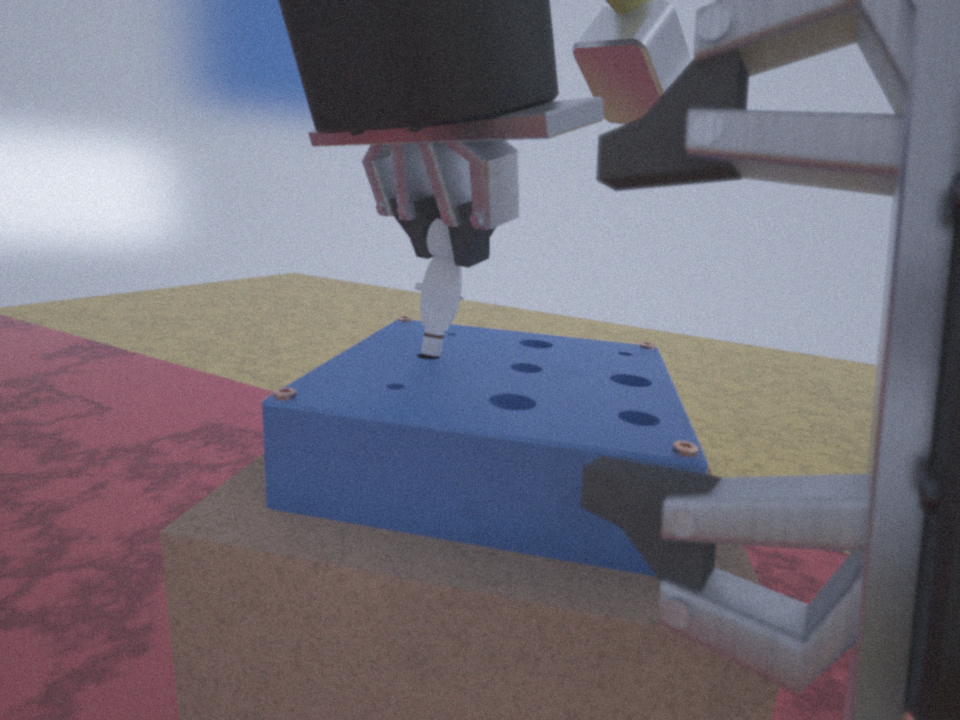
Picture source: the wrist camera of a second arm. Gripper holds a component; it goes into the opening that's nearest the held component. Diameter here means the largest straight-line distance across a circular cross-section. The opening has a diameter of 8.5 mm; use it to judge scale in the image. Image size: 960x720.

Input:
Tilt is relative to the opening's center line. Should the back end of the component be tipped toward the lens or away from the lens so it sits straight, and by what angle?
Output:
Toward the lens, 8°
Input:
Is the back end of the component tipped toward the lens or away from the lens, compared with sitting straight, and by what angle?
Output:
Away from the lens, 8°
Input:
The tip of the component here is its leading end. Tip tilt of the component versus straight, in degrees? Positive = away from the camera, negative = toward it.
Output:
-8°
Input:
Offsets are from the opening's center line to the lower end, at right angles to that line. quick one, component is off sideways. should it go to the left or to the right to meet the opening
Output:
to the left
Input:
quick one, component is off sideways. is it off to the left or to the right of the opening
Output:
to the right
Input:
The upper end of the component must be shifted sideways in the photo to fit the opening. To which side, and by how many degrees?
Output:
Left, 7°
